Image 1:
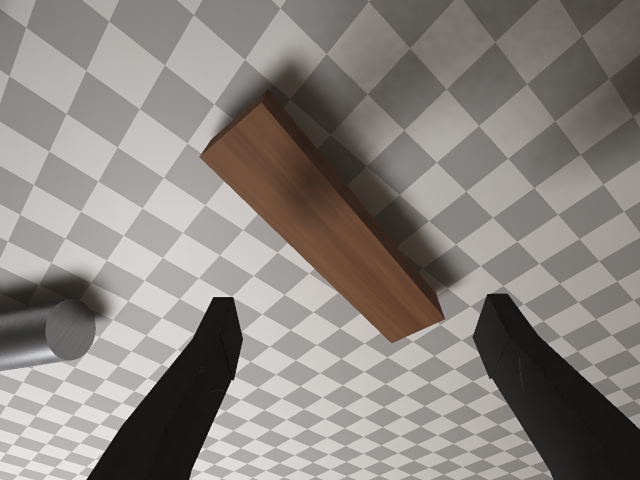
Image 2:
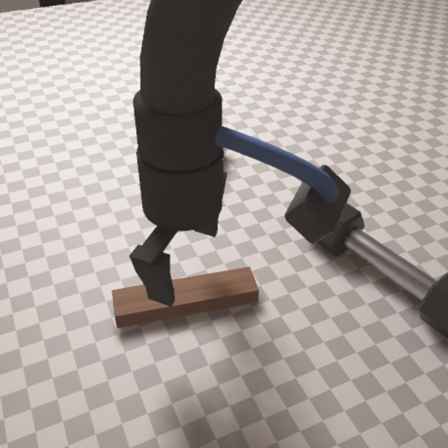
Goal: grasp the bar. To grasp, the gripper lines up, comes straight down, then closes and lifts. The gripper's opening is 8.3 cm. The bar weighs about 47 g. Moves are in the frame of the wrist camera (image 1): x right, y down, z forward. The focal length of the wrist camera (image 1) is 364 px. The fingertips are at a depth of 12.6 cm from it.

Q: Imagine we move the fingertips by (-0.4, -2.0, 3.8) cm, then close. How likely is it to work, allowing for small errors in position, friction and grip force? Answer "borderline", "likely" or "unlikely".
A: borderline
